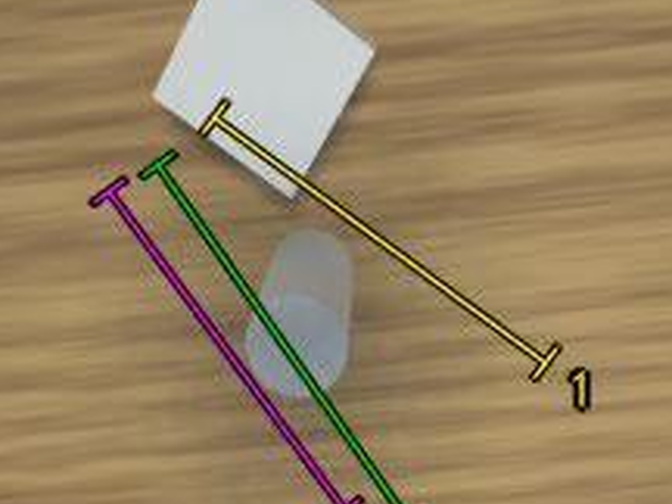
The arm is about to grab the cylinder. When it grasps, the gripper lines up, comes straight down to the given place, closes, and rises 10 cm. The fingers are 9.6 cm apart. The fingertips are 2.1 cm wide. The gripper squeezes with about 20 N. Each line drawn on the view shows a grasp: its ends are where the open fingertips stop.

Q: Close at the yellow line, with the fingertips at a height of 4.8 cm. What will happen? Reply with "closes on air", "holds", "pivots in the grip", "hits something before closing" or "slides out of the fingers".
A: closes on air
